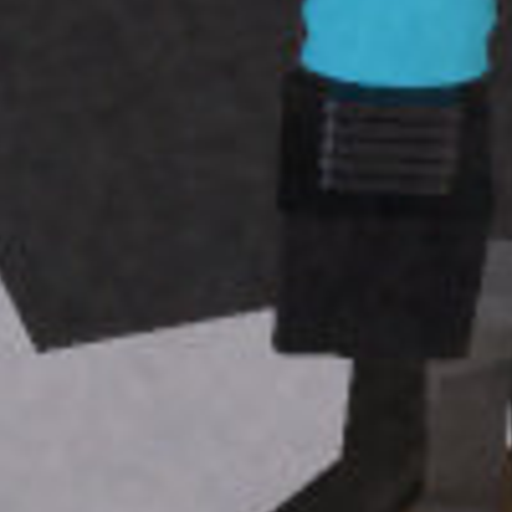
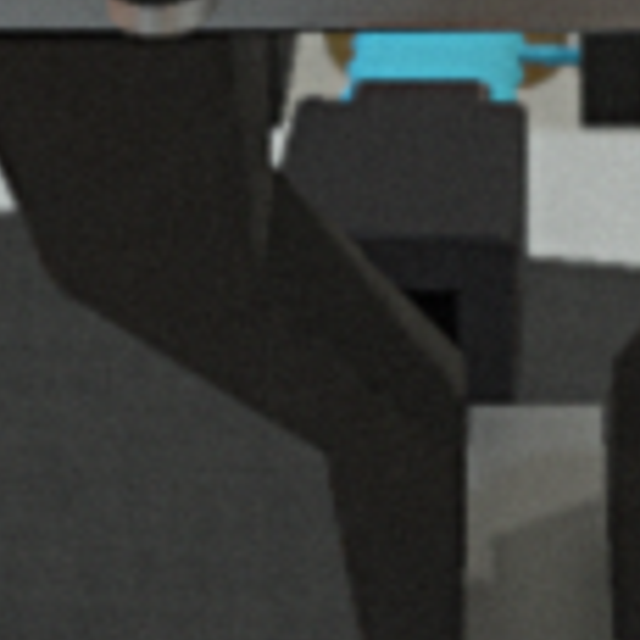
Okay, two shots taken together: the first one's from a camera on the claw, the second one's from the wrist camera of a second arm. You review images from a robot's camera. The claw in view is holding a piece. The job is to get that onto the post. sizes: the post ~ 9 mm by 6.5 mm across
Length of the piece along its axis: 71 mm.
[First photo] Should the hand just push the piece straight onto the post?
No. Swing the piece's rear end 2.7 deg to the left, pivoting on its leading end. Move the piece 10 mm to the right and 6 mm away from the viewer. Then push it straight on.
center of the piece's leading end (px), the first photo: (371, 290)
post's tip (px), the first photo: (476, 268)
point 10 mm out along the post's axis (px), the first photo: (482, 206)
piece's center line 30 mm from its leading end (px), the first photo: (393, 76)
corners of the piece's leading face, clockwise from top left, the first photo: (278, 219), (465, 227), (468, 364), (271, 356)
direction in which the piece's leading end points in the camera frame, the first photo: [-0.05, 0.62, 0.78]
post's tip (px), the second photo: (534, 445)
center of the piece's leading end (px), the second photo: (389, 336)
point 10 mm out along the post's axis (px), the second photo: (533, 368)
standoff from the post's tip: 5 mm
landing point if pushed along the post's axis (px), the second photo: (387, 372)
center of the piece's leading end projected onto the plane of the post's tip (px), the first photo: (370, 318)
